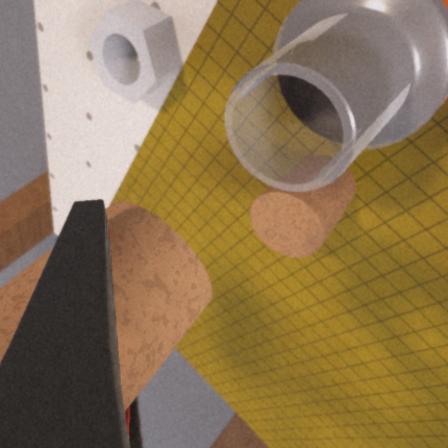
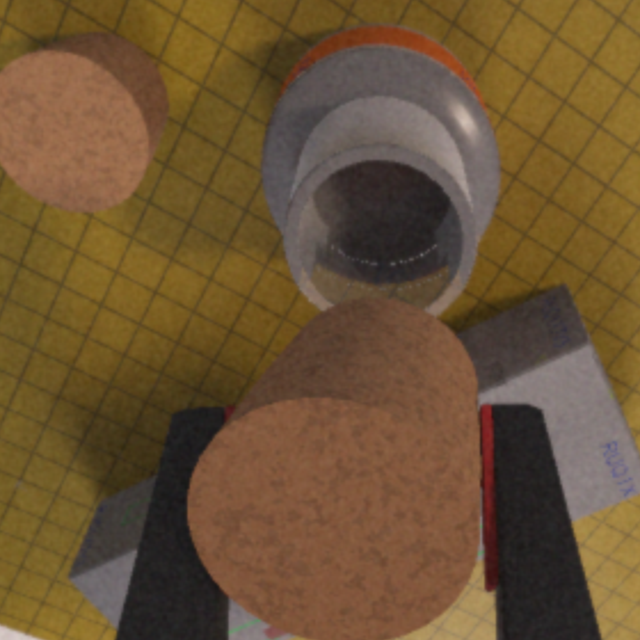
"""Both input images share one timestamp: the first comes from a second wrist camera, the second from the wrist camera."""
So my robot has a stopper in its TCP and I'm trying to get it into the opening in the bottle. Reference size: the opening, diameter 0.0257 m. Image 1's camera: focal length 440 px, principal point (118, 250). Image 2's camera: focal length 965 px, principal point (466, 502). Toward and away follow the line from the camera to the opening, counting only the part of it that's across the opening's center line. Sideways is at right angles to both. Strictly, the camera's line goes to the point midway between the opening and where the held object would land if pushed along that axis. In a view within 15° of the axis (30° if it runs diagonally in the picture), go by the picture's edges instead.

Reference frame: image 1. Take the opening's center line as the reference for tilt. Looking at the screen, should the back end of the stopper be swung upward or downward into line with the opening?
upward

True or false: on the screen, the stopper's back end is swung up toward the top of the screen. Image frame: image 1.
False

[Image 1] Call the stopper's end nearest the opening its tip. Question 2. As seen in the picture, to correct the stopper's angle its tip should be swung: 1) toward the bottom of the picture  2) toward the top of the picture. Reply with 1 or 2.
1

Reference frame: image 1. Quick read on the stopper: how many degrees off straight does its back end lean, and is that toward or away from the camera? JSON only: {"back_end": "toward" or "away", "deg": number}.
{"back_end": "away", "deg": 8}

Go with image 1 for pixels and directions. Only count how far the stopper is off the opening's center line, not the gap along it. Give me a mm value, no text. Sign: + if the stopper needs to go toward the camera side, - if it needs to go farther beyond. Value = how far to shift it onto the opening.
-0.8

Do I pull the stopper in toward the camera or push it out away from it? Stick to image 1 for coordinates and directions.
Push it out away from the camera, 0.8 mm.

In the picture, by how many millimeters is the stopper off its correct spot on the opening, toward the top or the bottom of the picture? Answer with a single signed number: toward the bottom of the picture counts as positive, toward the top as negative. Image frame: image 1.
+1.1 mm
